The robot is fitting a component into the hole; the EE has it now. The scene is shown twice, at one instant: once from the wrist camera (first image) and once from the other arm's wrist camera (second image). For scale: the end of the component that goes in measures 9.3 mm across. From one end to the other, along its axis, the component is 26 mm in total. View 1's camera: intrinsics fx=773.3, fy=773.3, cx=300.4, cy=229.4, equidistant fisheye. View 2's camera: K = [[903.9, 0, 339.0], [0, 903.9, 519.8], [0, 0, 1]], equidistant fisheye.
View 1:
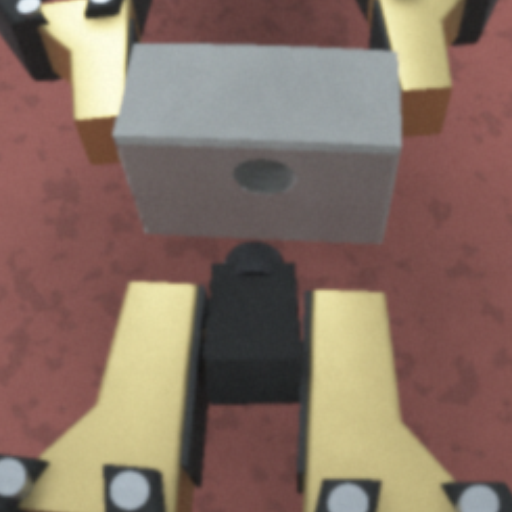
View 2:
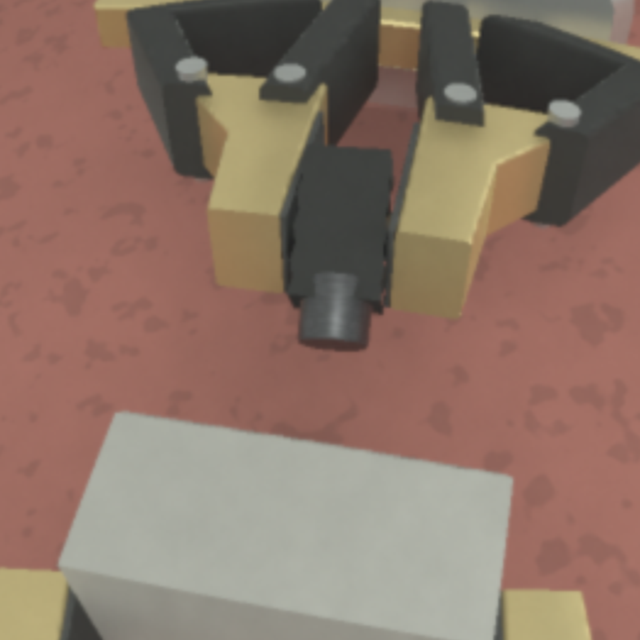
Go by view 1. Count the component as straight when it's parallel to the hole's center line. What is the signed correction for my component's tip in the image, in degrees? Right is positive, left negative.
2°
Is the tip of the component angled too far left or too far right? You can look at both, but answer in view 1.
Too far left
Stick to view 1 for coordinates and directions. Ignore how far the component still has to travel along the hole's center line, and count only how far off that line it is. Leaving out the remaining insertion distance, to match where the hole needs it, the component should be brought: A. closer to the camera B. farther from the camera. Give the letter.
B
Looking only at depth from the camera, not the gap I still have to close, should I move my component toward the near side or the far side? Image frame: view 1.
Toward the far side.
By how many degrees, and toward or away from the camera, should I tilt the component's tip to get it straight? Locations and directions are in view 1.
30 degrees, toward the camera.
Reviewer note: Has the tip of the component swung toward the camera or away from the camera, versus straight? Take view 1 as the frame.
The tip has swung 30° away from the camera.
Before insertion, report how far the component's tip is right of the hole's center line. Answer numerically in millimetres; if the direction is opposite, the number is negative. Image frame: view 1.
-0.4
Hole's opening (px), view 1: (264, 177)
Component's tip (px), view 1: (254, 266)
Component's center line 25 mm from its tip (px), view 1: (253, 376)
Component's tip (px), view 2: (332, 345)
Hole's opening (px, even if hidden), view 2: (302, 478)
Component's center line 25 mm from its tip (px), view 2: (349, 164)
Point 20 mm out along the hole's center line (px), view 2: (334, 352)
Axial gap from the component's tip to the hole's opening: 18.3 mm
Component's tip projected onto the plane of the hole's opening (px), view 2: (302, 461)
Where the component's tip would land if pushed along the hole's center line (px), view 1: (263, 165)
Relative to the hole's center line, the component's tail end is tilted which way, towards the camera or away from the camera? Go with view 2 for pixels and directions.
Towards
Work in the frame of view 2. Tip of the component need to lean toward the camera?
Yes
